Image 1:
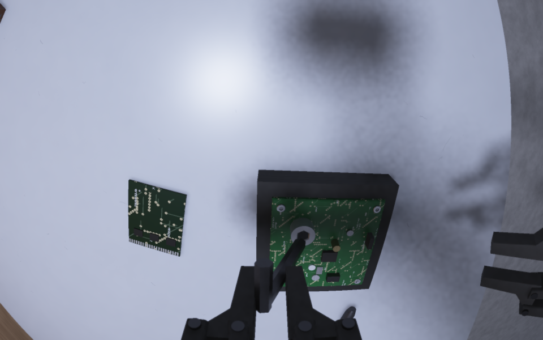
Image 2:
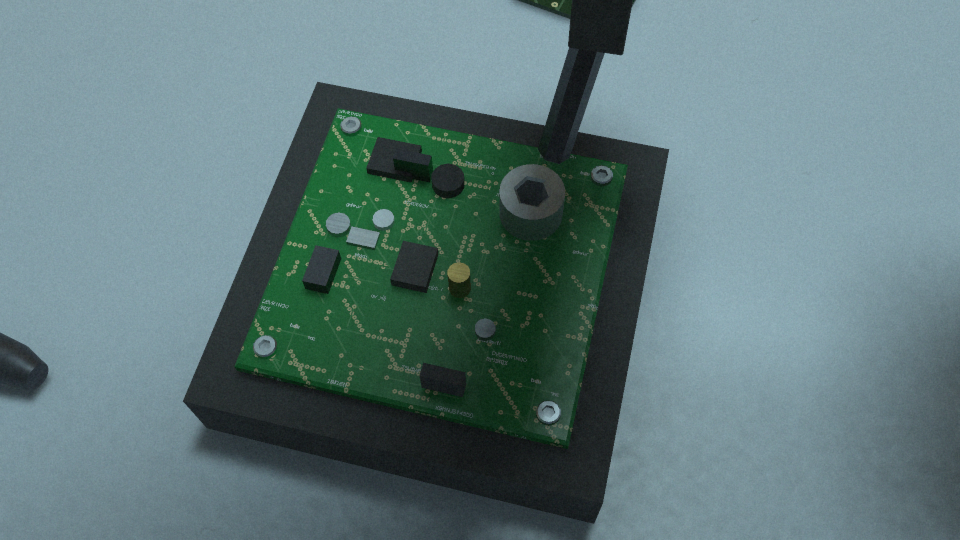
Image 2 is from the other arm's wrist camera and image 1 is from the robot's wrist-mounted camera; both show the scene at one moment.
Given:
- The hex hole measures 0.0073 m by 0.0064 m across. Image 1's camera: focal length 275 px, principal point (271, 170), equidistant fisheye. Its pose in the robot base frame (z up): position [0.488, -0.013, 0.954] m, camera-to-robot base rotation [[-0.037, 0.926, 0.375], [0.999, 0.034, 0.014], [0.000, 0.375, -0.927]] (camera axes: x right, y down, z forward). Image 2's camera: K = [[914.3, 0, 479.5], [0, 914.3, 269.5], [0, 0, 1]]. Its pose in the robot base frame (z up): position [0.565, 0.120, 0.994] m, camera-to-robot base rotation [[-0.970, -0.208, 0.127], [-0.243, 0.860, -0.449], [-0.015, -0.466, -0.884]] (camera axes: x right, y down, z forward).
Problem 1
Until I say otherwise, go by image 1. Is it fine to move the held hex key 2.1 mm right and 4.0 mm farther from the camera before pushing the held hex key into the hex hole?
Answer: Not yet. Tilt the held hex key's back end 19° right and 13° farther from the camera, pivoting on its tip. Turn it 2° clockwise, as seen from its back end. Then make that move, and slide it straight in.
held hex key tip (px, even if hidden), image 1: (300, 242)
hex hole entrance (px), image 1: (303, 236)
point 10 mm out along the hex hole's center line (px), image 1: (304, 246)
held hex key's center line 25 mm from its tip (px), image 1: (286, 265)
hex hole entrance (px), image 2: (532, 191)
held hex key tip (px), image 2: (552, 155)
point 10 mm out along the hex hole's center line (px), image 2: (534, 166)
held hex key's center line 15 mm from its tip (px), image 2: (572, 96)
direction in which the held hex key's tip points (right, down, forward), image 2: [-0.20, 0.72, 0.67]
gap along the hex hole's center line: 11.1 mm
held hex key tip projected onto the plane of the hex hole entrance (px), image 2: (550, 183)
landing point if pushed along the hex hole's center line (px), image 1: (298, 231)
